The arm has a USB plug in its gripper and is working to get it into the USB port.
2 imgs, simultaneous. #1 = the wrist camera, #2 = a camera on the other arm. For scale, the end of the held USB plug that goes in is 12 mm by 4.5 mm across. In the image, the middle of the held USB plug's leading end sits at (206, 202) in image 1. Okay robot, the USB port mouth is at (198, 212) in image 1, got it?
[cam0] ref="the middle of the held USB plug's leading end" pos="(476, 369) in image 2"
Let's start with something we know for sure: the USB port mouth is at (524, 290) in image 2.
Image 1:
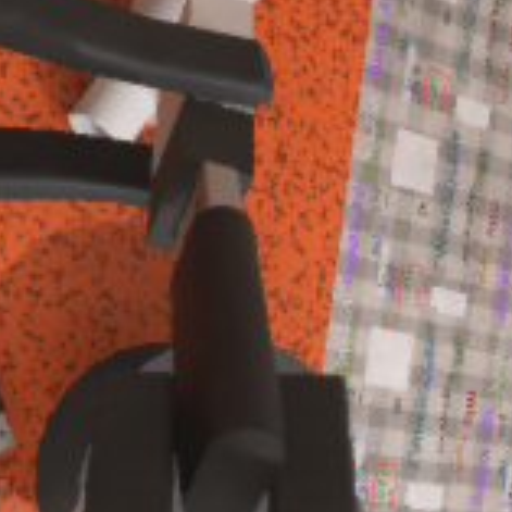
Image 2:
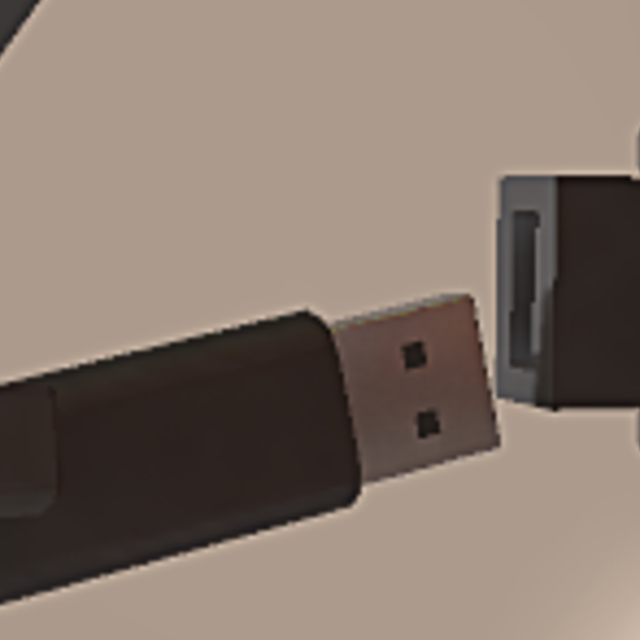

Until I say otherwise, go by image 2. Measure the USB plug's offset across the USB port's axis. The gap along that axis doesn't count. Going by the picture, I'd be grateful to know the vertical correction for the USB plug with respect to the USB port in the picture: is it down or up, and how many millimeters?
Up, 6.0 mm
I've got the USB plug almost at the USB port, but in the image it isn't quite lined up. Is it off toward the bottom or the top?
bottom
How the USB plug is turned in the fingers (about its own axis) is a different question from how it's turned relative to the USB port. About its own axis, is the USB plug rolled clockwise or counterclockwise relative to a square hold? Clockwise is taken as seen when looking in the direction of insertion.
clockwise
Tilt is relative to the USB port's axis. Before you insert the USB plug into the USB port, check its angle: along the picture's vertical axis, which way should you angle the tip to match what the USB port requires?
Down
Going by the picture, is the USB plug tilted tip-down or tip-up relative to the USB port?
tip-up
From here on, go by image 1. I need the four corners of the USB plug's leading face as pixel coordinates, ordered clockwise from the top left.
(204, 159), (237, 168), (208, 243), (176, 235)
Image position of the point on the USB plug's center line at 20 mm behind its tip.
(214, 294)
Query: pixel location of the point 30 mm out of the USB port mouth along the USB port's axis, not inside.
(190, 388)
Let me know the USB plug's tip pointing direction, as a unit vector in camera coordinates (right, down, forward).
[-0.06, -0.64, 0.77]
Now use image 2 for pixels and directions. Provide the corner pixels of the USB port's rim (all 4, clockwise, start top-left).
(512, 210), (539, 211), (536, 371), (509, 366)
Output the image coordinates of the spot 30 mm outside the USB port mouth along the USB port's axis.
(151, 292)
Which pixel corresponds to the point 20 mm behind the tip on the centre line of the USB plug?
(234, 432)
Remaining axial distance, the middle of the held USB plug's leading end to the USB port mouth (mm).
4.2 mm
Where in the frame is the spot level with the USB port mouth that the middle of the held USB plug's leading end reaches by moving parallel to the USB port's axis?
(526, 368)
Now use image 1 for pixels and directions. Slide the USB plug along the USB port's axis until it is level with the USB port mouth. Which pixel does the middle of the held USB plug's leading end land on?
(207, 180)
